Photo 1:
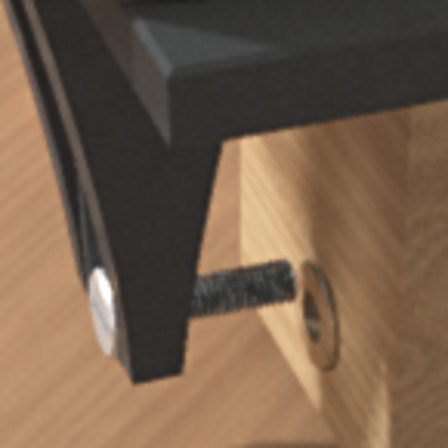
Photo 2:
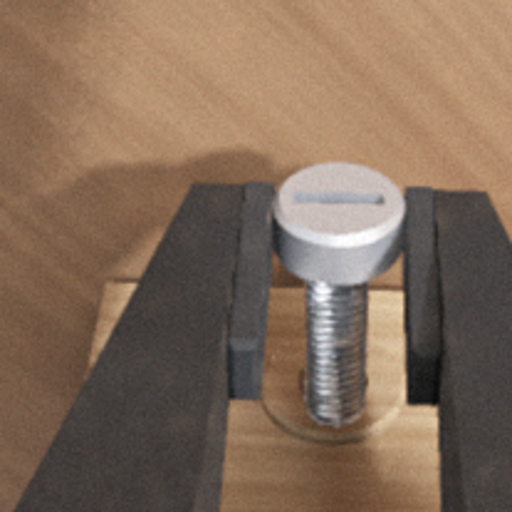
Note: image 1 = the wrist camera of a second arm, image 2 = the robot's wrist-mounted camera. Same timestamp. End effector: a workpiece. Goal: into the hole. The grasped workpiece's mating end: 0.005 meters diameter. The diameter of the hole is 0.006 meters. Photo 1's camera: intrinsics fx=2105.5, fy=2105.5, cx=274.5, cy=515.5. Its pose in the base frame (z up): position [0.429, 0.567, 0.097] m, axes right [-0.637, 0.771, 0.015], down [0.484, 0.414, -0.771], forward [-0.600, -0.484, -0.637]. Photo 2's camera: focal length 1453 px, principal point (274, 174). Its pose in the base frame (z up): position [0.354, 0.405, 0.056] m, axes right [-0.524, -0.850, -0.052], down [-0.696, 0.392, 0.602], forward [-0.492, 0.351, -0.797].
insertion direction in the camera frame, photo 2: [0.00, 0.80, 0.60]
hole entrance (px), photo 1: (311, 316)
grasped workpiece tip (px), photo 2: (334, 405)
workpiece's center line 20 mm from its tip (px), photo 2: (338, 208)
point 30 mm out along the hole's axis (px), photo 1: (40, 366)
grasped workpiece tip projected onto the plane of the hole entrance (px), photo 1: (311, 276)
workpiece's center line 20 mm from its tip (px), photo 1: (109, 313)
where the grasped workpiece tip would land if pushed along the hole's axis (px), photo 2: (334, 426)
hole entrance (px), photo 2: (332, 381)

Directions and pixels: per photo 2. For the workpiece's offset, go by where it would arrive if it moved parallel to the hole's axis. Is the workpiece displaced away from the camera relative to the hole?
No

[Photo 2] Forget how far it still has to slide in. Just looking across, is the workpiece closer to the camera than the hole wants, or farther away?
closer
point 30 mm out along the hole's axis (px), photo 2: (341, 81)
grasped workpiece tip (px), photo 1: (290, 280)
